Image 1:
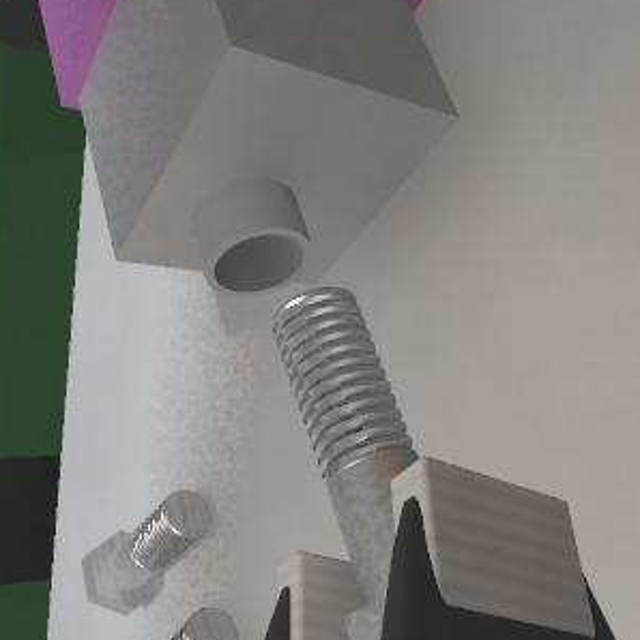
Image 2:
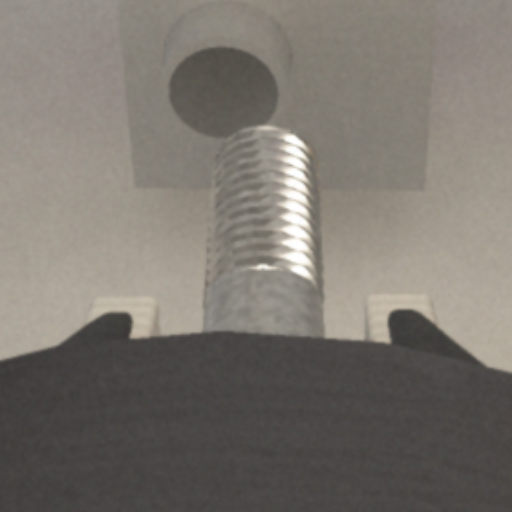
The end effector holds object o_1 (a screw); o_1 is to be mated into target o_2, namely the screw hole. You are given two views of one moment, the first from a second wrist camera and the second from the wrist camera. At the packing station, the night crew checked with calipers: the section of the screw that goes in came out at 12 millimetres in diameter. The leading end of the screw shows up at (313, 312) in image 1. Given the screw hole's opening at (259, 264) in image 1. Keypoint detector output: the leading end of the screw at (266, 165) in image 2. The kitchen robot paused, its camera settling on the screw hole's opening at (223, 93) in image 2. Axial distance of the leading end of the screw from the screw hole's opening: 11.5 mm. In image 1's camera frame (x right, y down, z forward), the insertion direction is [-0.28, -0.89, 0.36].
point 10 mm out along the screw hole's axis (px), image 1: (278, 325)
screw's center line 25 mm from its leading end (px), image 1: (376, 484)
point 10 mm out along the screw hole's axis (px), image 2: (217, 143)
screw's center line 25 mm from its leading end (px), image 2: (263, 322)
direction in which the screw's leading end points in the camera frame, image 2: [-0.01, -0.59, 0.81]
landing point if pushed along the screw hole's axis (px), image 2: (270, 108)
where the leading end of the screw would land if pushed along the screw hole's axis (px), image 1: (290, 242)
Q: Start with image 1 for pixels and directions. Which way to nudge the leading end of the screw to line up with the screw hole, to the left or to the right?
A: left
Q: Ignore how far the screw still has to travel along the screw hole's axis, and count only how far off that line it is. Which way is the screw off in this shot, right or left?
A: It's off to the right.
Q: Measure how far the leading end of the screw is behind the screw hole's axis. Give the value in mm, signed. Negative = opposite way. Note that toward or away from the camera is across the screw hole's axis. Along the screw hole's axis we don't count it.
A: -2.9
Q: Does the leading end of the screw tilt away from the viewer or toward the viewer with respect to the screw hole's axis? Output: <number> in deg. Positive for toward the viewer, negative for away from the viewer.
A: -1
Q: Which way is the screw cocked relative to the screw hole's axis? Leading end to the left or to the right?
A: left
